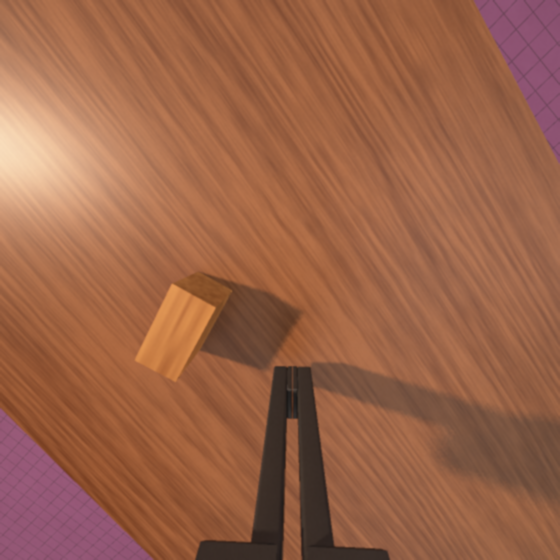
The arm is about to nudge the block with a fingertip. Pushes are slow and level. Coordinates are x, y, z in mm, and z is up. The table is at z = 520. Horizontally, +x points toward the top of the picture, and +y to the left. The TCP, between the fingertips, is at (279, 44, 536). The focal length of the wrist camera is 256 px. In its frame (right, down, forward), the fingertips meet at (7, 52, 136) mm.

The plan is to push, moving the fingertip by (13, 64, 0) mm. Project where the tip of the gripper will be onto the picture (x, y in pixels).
(171, 352)

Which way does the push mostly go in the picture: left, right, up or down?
left

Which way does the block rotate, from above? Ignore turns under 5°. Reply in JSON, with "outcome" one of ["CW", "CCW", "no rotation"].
{"outcome": "CW"}
